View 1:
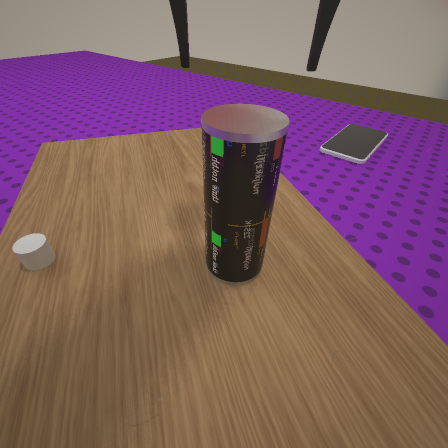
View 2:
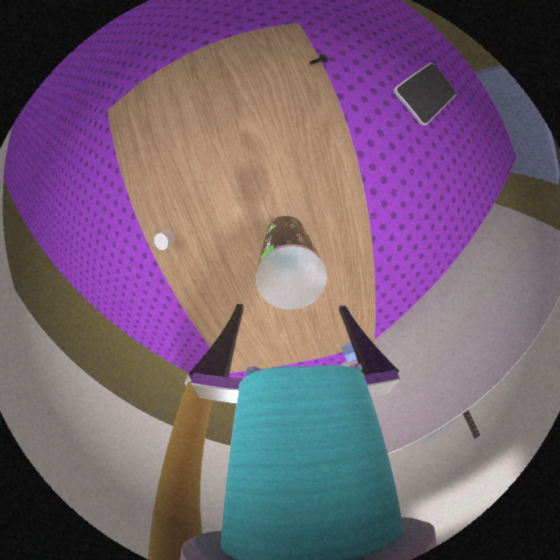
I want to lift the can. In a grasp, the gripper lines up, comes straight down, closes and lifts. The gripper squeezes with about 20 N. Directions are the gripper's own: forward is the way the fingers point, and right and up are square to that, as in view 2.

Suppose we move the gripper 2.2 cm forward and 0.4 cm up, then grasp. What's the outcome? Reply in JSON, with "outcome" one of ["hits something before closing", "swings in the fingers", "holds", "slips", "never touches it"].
{"outcome": "never touches it"}

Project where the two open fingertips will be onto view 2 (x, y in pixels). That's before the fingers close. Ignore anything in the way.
[247, 283] and [332, 285]

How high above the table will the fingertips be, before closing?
13.8 cm

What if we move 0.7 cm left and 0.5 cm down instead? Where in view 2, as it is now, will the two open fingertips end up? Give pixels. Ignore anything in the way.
[233, 311] and [327, 313]

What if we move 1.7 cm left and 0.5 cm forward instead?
[220, 300] and [312, 302]

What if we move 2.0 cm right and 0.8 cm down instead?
[274, 317] and [362, 316]

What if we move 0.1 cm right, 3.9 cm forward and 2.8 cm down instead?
[253, 305] and [323, 306]
